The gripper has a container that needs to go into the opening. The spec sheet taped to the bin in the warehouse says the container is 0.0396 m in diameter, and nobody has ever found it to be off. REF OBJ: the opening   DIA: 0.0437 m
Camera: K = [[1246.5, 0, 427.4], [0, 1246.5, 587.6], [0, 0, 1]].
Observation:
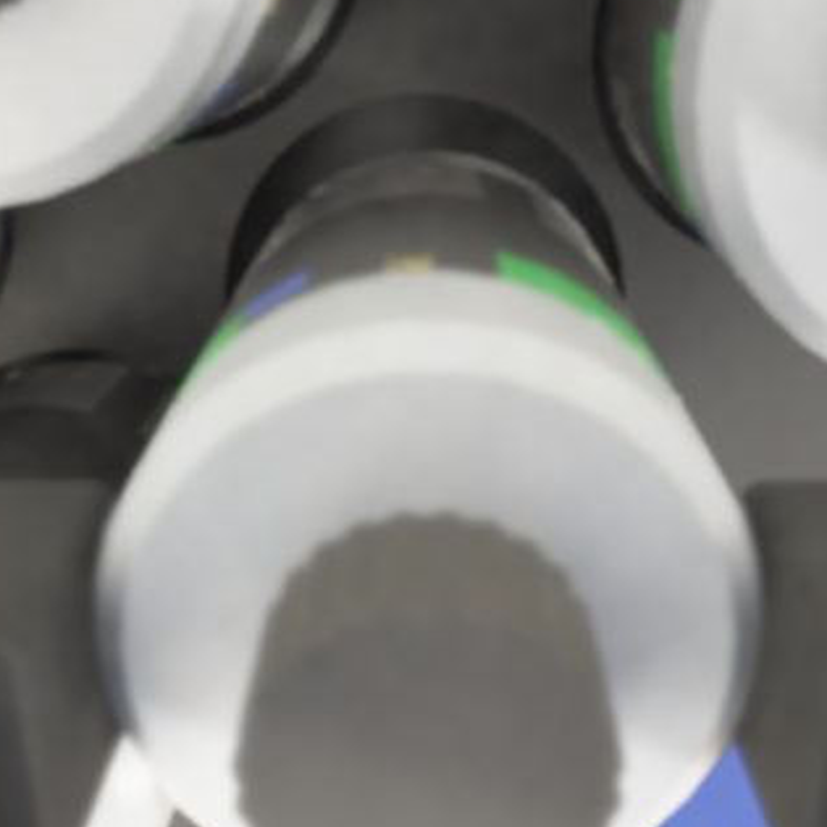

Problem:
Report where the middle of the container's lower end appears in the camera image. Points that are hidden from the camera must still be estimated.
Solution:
(427, 341)

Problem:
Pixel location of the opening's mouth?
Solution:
(423, 307)

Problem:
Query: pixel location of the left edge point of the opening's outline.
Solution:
(224, 306)

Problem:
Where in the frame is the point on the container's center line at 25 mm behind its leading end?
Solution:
(427, 417)

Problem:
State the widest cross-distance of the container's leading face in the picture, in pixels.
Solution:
329

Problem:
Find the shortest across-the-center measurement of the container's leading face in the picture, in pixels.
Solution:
322

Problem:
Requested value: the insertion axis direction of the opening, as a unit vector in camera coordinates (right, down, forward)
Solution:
[0.04, -0.43, 0.90]

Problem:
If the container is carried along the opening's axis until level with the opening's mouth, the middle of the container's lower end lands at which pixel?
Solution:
(429, 334)

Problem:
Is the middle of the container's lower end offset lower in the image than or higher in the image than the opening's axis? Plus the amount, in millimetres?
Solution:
2.9 mm lower

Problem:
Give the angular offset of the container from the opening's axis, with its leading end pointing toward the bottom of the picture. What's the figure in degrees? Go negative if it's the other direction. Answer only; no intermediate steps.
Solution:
-1

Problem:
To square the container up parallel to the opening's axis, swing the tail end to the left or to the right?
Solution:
Left

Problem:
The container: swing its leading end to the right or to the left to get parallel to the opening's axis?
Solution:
Right

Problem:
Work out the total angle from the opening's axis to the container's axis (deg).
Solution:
3
